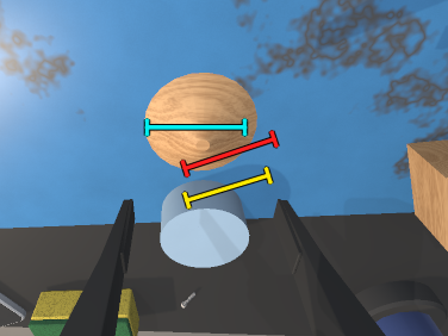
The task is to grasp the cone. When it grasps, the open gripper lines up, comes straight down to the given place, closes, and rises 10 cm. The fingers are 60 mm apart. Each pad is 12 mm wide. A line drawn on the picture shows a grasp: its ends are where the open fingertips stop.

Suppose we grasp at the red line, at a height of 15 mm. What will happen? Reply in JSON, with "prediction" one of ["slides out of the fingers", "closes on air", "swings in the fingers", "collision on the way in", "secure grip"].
{"prediction": "slides out of the fingers"}
